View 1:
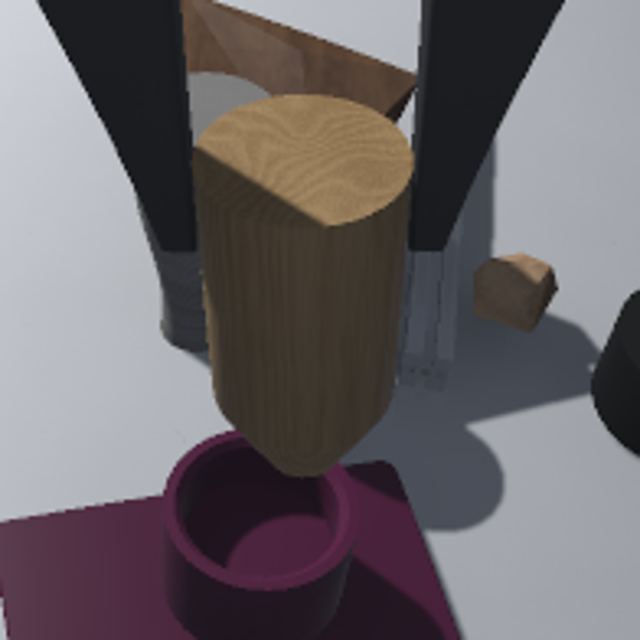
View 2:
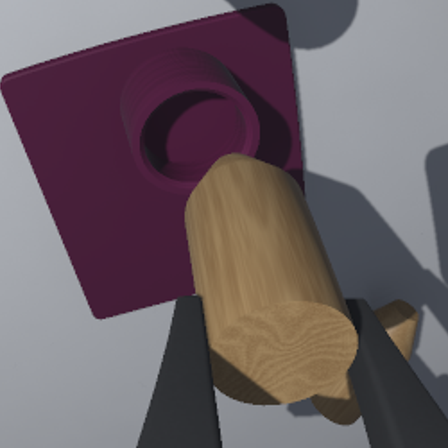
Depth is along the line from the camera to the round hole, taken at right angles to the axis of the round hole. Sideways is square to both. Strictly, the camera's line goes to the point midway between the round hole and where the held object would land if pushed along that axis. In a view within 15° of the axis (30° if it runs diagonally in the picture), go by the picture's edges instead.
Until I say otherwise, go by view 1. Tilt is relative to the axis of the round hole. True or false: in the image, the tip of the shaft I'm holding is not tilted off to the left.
True
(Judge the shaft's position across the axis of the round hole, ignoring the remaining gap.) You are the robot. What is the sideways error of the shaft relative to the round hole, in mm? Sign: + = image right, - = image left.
+5 mm
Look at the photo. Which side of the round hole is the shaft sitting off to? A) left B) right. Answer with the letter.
B
